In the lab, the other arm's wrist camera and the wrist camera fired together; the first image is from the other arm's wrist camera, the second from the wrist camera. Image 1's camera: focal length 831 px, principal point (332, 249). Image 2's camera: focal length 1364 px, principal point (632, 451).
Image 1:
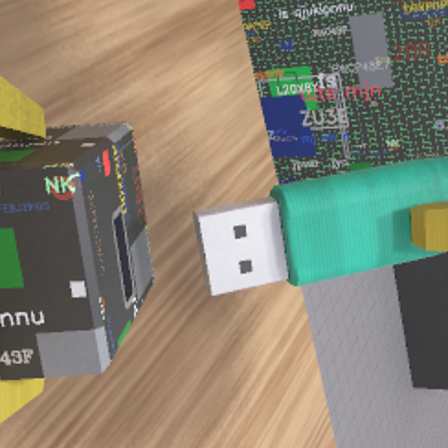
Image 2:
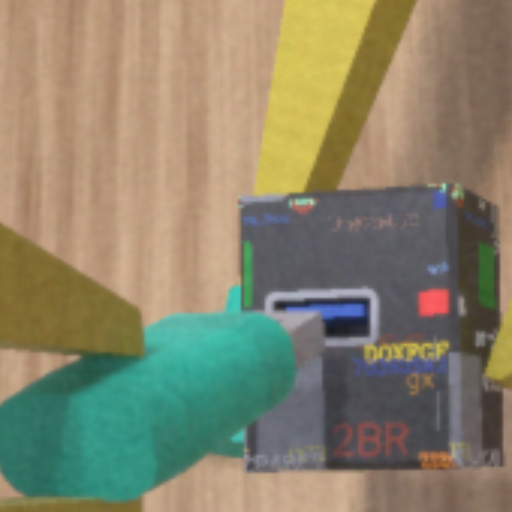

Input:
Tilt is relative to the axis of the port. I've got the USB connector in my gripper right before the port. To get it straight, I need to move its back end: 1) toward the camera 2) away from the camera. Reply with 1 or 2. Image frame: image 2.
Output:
2
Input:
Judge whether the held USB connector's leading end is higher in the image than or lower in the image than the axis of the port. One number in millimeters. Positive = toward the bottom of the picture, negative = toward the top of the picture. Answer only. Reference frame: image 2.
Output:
+2.4
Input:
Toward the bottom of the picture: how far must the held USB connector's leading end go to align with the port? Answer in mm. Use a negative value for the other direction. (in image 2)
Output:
-2.4
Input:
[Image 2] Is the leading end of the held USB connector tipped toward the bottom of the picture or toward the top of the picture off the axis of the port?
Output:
Up
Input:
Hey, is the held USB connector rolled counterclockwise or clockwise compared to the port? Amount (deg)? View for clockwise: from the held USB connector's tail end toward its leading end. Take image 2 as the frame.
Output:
Clockwise, 2.2 degrees
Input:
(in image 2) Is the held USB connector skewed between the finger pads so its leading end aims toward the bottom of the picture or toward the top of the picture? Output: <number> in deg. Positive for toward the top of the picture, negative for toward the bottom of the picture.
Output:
+17.6
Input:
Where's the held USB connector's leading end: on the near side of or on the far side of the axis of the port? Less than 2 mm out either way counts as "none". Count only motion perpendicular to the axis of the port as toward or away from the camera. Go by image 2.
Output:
none
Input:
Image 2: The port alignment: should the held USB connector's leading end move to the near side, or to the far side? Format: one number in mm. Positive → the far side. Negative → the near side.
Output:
-0.5
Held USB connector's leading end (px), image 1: (201, 253)
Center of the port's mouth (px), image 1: (123, 257)
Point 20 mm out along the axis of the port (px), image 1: (264, 247)
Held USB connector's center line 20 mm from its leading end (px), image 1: (331, 226)
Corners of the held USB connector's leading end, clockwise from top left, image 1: (191, 210), (196, 216), (211, 296), (205, 288)
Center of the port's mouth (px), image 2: (321, 318)
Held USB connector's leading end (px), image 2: (272, 331)
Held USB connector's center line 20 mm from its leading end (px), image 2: (190, 379)
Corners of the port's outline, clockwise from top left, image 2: (272, 300), (370, 295), (371, 337), (273, 341)
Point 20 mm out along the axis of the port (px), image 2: (238, 301)
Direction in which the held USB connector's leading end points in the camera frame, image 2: [0.14, -0.31, 0.94]
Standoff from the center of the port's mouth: 10.6 mm
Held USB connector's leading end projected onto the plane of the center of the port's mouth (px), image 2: (314, 338)
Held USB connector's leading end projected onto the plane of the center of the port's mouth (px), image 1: (128, 258)
